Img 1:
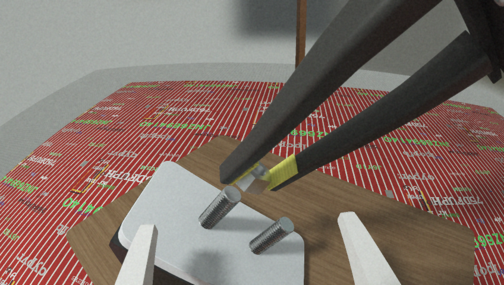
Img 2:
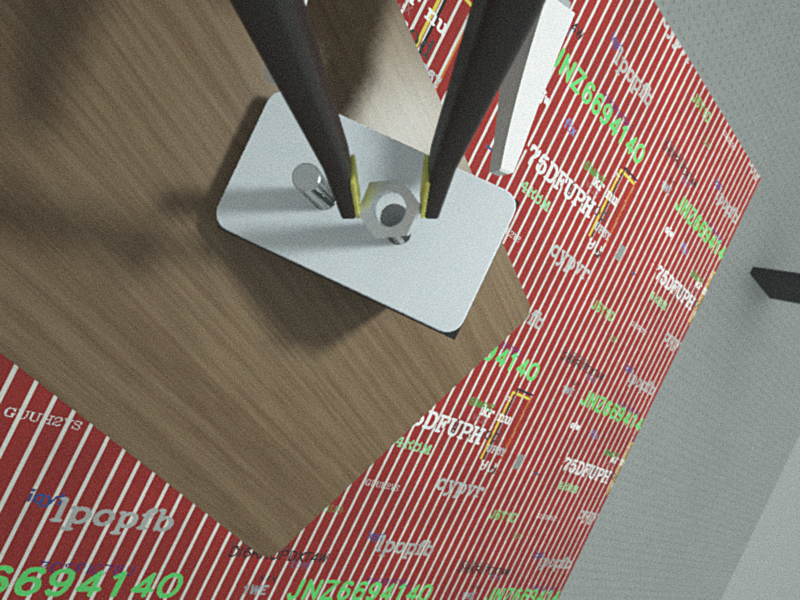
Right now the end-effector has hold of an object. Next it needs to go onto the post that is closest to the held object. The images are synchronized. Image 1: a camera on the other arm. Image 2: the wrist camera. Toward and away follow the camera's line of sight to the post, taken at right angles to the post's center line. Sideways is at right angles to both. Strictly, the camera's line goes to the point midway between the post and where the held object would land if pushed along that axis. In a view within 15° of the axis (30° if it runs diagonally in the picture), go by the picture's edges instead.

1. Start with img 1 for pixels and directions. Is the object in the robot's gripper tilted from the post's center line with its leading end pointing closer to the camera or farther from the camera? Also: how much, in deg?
Closer, 10.2°
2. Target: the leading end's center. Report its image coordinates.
[245, 180]
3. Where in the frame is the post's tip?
[233, 193]
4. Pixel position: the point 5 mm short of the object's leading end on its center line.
[250, 174]
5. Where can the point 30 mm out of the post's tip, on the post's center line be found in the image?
[263, 160]
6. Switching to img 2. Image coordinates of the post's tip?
[394, 217]
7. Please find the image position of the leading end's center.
[392, 210]
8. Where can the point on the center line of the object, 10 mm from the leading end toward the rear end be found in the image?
[388, 208]
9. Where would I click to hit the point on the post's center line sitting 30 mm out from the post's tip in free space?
[389, 198]
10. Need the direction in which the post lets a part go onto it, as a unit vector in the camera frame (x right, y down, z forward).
[0.04, 0.02, 1.00]
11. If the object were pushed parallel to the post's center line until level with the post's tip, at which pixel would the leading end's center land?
[394, 217]
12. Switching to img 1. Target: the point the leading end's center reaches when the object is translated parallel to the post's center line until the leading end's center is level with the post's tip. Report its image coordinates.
[233, 193]
